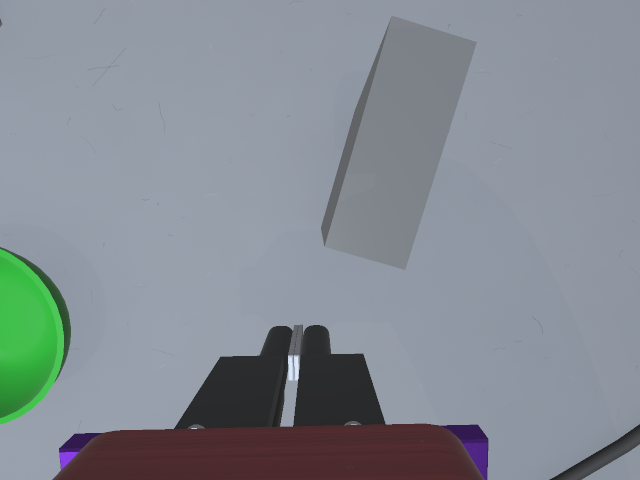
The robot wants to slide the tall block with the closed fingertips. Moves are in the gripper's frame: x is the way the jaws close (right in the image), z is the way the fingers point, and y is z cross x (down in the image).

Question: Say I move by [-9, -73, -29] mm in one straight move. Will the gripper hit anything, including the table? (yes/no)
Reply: yes
